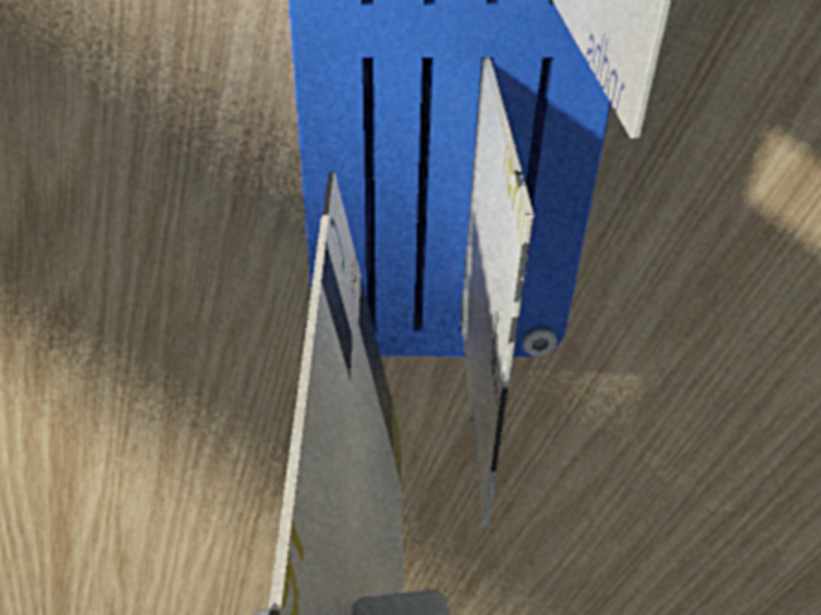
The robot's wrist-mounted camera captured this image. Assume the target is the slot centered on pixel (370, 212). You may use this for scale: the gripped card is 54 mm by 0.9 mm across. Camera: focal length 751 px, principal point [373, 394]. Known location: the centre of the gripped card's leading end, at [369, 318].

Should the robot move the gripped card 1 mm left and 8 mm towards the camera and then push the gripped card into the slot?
Not yet. Twist the gripped card 11.2° clockwise, as seen from its tail end. Then make that move, and push it straight in.

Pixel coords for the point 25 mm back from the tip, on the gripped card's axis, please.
[366, 417]

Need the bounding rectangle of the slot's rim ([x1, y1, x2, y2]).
[361, 59, 376, 330]

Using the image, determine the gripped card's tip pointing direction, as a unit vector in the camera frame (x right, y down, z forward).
[0.01, -0.65, 0.76]

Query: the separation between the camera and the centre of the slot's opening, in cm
14.3 cm

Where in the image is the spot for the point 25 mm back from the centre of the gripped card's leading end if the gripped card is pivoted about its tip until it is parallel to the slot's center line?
[364, 419]
